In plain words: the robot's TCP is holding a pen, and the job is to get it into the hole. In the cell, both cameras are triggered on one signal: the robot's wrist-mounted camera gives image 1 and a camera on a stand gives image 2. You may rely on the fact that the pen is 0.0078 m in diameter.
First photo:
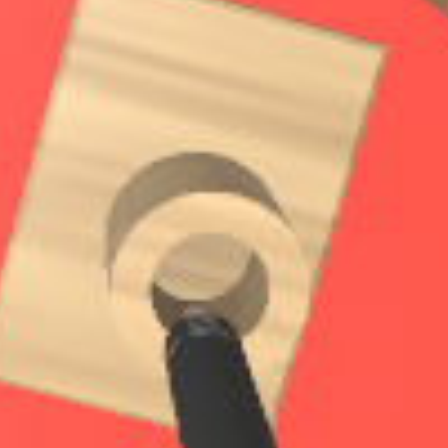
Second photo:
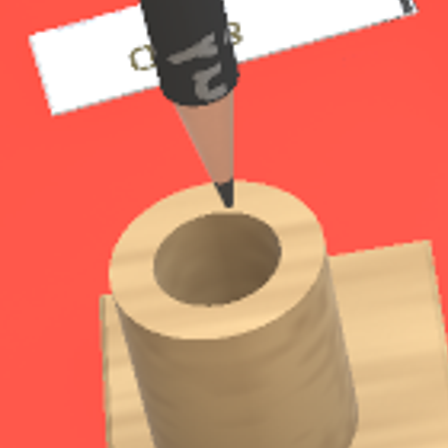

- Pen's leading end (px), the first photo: (191, 307)
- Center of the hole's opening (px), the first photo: (210, 290)
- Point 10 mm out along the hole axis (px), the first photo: (217, 312)
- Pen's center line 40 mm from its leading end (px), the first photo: (220, 416)
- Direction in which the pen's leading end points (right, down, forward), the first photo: [0.00, -0.18, 0.98]
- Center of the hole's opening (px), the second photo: (217, 258)
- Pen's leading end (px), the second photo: (229, 205)
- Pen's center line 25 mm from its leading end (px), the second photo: (186, 23)
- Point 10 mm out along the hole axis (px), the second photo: (200, 189)
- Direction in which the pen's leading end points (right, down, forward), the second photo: [0.07, 0.73, 0.68]
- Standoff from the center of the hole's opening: 6.1 mm
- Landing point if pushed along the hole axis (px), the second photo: (238, 247)
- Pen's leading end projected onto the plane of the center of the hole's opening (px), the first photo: (187, 293)

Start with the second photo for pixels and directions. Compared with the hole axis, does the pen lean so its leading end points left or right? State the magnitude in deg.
0°

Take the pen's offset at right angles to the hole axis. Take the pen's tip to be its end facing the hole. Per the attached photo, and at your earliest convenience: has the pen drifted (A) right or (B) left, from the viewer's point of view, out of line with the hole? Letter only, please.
A

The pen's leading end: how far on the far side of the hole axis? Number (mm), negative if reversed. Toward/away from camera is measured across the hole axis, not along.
0.8

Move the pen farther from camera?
No
